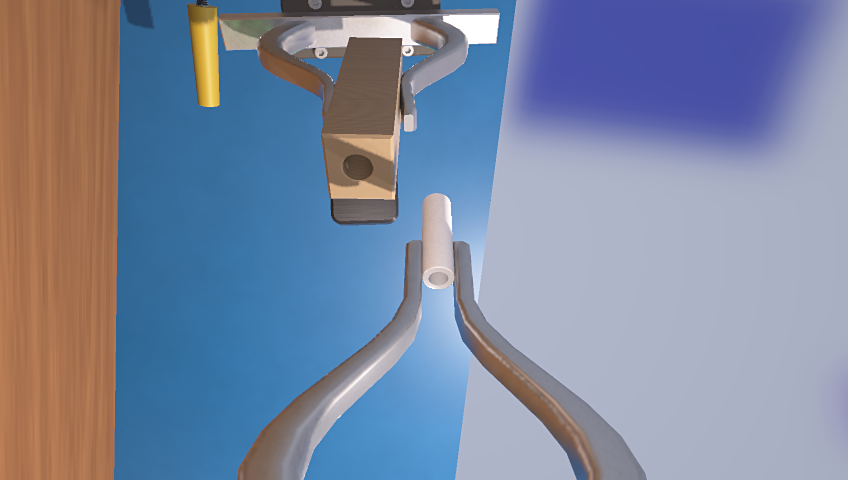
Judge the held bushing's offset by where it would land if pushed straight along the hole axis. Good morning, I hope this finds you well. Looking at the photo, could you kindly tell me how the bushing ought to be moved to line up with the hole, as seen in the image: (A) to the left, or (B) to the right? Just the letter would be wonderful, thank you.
A

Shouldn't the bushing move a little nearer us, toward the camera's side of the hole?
Yes

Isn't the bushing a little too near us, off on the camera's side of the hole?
No
